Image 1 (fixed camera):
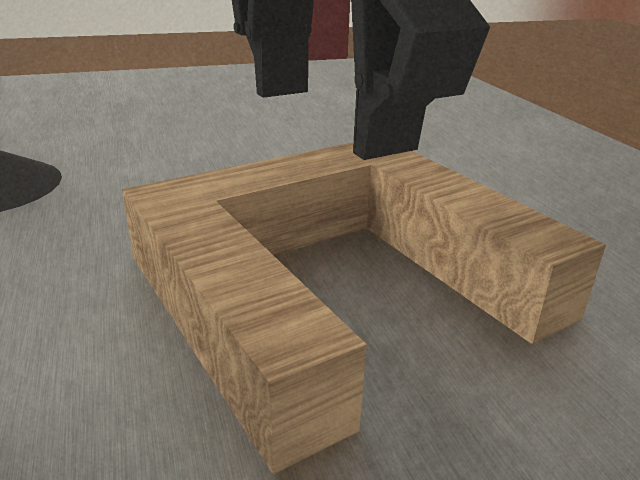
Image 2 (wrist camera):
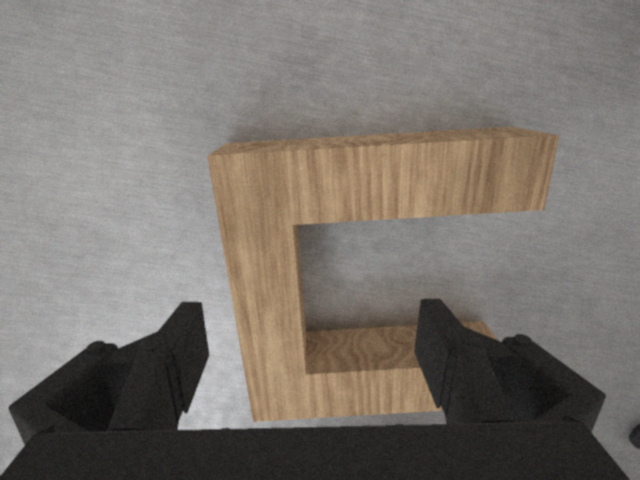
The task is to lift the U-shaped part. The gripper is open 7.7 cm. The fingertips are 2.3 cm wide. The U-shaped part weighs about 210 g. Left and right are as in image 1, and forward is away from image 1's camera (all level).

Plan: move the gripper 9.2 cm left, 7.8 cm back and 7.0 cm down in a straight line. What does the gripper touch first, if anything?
The U-shaped part
